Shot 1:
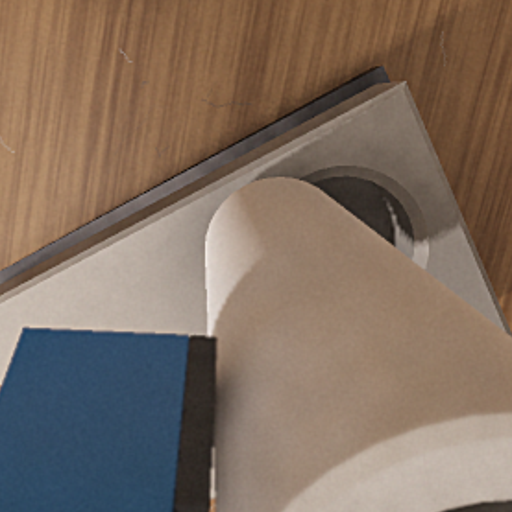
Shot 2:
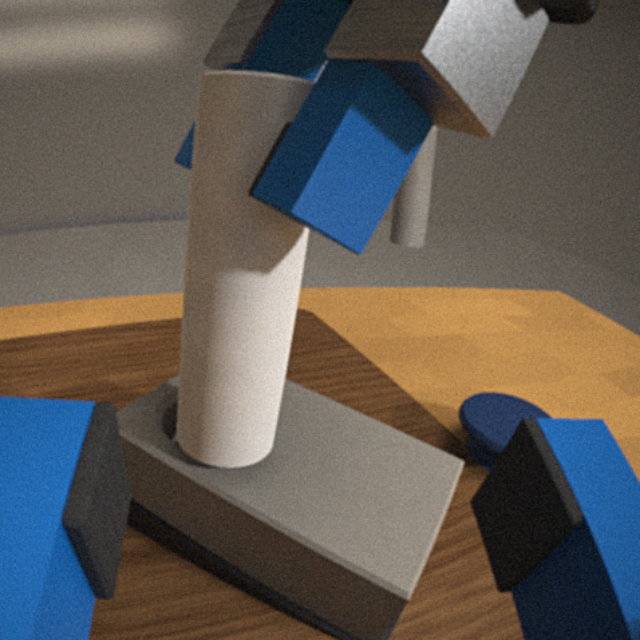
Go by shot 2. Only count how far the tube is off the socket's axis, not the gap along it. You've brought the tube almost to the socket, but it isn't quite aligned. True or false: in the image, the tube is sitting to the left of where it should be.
False
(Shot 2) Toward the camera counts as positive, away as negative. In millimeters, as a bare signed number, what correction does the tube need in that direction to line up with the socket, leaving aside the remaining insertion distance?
-10.6
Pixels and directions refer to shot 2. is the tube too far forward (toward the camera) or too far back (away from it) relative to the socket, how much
too far forward, 10.6 mm
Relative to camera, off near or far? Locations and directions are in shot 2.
Near
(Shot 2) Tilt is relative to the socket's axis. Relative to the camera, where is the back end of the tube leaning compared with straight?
Away from the camera
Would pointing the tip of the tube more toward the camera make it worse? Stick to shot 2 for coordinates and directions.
Yes
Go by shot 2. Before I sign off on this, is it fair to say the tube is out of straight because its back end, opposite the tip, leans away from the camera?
Yes
